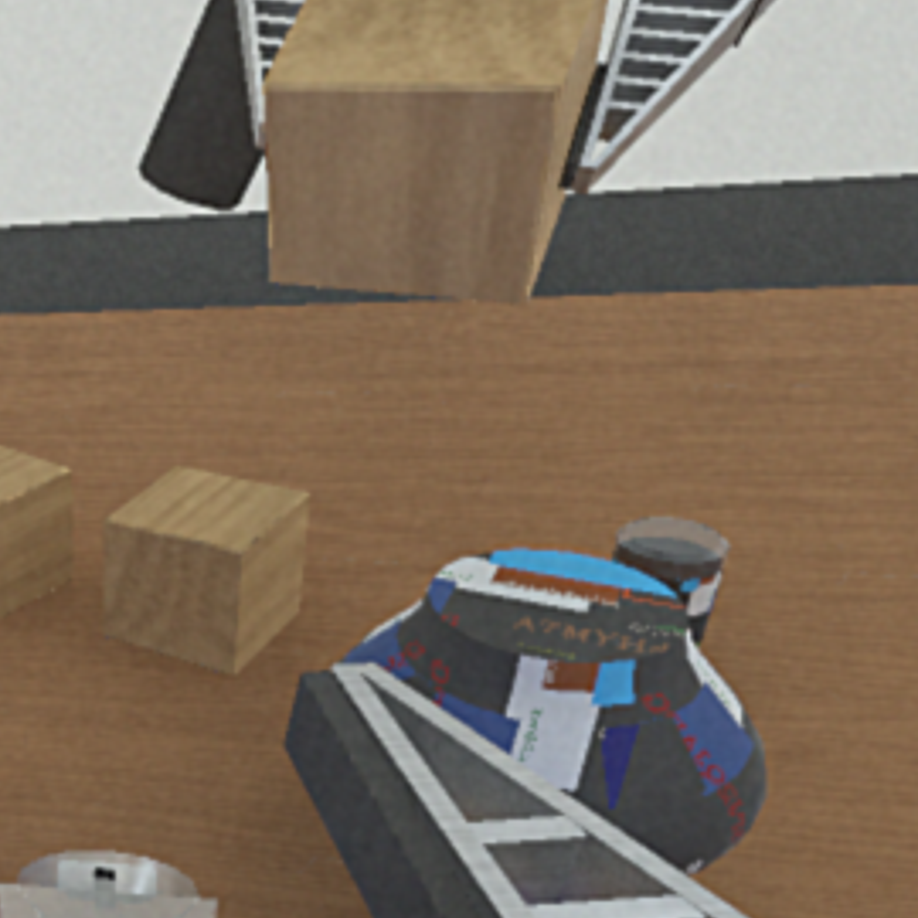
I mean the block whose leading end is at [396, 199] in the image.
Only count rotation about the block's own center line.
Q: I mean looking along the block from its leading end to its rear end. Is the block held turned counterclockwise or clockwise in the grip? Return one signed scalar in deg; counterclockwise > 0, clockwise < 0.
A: 10
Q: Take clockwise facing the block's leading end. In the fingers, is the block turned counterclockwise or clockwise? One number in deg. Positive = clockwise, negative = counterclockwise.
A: -10
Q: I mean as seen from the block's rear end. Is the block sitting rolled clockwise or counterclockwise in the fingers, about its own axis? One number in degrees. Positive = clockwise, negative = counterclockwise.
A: 10
